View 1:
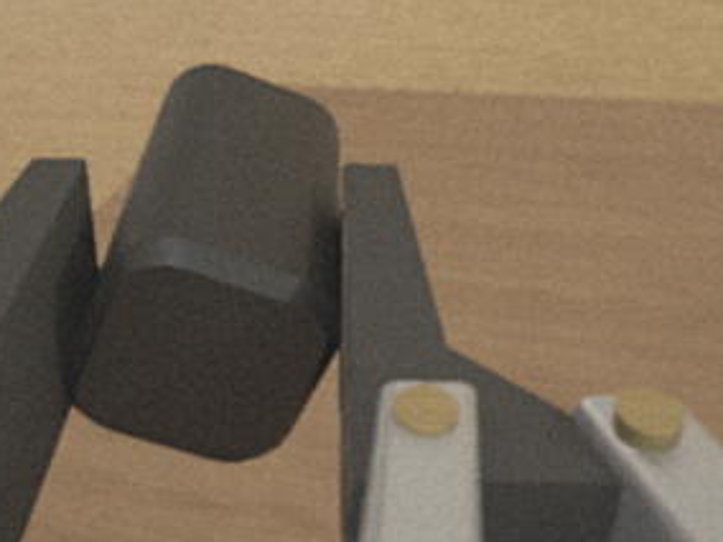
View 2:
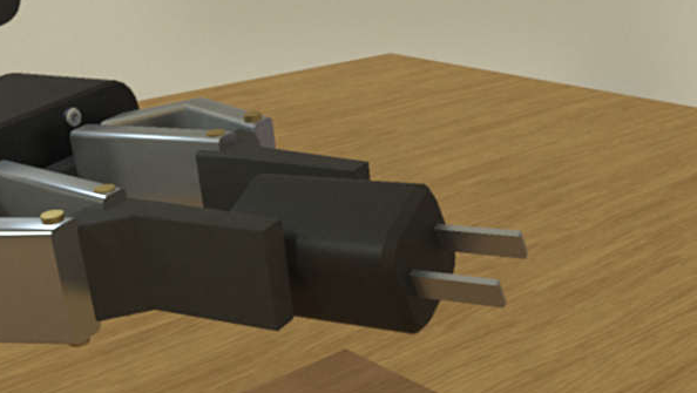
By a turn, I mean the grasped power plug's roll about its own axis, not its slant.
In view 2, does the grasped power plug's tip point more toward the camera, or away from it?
Toward
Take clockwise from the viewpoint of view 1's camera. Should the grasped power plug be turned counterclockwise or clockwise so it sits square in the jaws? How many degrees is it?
23° counterclockwise
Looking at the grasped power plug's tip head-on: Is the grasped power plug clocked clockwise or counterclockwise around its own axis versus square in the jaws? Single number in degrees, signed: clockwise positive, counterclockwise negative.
-23
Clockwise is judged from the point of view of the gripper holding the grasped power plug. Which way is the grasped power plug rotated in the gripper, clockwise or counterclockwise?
Clockwise
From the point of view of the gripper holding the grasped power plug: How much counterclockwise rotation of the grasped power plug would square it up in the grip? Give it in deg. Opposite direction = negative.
23
